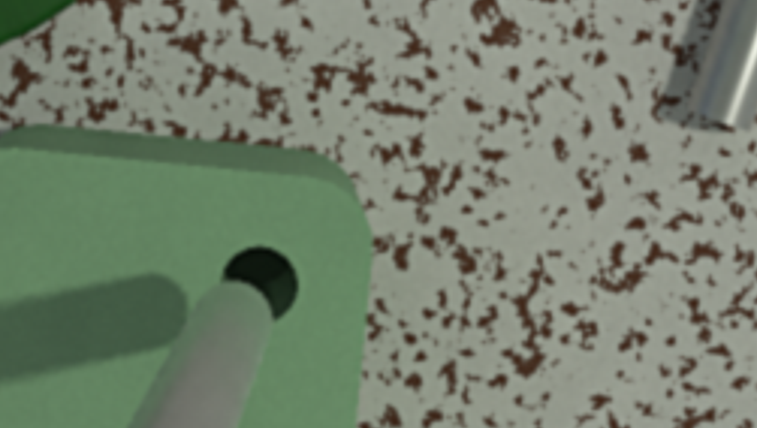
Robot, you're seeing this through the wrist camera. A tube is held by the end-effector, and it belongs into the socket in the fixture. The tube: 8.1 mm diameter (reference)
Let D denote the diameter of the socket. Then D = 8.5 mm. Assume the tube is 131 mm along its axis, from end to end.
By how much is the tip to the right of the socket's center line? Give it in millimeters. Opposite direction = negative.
-2.7
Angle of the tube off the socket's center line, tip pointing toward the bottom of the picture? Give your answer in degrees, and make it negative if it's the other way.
-1
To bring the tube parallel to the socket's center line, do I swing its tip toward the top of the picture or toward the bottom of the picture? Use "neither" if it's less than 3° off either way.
neither
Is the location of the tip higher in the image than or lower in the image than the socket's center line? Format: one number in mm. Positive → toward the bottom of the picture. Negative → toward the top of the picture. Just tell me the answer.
0.9
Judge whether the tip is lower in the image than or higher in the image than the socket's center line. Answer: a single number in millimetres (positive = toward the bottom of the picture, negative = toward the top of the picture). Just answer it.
0.9
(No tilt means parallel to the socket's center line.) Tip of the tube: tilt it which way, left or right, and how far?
5° to the left
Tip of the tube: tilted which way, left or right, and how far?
5° to the right
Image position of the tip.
(232, 321)
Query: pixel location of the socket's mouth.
(259, 285)
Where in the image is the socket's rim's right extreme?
(298, 285)
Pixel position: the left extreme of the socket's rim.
(220, 285)
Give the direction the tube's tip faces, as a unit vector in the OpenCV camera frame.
[0.09, -0.02, 1.00]
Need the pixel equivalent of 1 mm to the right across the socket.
9.2
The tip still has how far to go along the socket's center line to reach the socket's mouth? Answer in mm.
Unclear when looking along the axis: probably 7 to 28 mm. A side view would help.
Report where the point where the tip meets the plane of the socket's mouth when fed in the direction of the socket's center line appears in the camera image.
(234, 293)
